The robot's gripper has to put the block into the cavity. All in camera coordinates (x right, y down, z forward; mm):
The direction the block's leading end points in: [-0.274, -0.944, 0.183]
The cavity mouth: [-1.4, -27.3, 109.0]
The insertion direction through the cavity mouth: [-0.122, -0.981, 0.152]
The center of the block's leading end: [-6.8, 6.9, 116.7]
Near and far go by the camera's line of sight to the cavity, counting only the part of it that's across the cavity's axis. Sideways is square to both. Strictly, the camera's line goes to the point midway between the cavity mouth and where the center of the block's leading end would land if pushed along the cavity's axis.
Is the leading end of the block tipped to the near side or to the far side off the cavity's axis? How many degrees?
far side, 2°
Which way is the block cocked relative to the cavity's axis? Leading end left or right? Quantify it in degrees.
left, 9°
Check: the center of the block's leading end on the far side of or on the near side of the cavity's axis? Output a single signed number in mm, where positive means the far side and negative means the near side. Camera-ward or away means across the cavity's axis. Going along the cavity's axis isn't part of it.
12.9
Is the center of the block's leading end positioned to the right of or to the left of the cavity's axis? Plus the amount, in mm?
left, 9.3 mm
